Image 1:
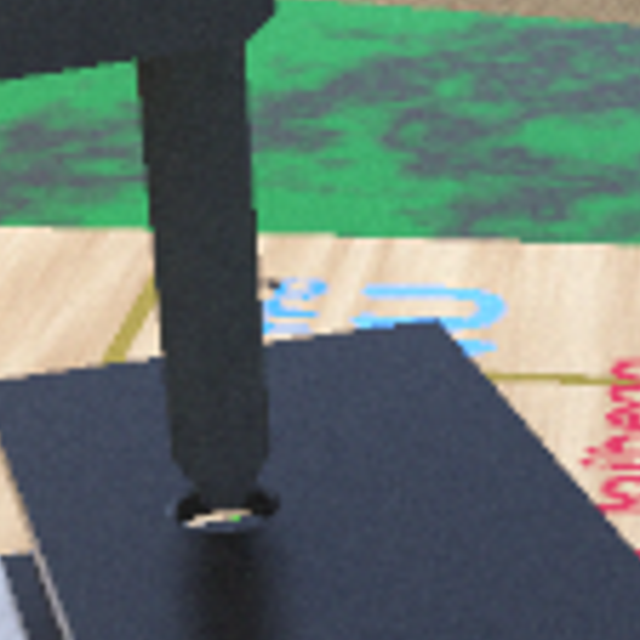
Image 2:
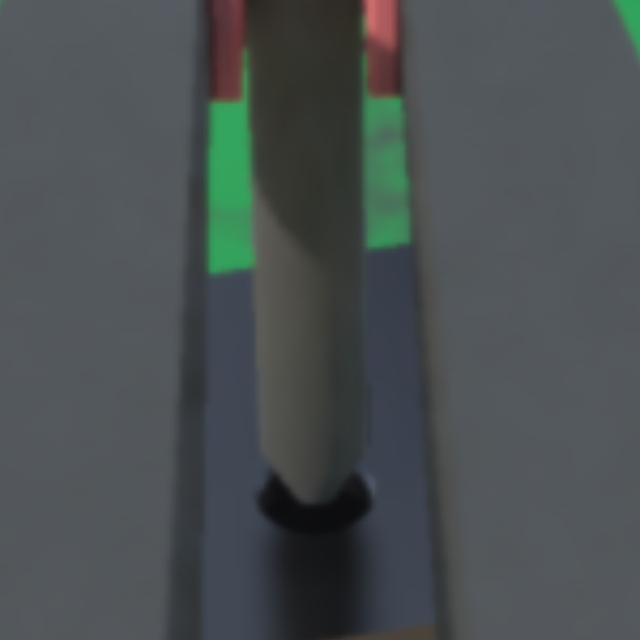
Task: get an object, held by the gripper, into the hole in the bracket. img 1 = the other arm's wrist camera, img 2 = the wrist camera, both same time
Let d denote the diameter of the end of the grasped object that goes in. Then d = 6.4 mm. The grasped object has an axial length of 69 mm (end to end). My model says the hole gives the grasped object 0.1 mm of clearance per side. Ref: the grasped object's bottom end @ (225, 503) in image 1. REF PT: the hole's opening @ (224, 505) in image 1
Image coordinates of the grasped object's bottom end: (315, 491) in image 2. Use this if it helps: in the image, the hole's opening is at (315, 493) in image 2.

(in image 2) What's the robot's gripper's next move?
It's lined up and straight, so push it straight in.
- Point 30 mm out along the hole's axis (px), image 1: (192, 51)
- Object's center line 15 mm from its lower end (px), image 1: (208, 288)
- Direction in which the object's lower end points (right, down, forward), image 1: [0.00, 0.87, 0.49]
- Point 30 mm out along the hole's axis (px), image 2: (303, 64)
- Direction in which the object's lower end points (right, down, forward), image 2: [0.01, 0.87, 0.50]
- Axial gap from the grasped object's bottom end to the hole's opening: 0.2 mm
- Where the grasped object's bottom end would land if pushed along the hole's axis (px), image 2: (315, 493)
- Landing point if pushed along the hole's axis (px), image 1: (225, 505)
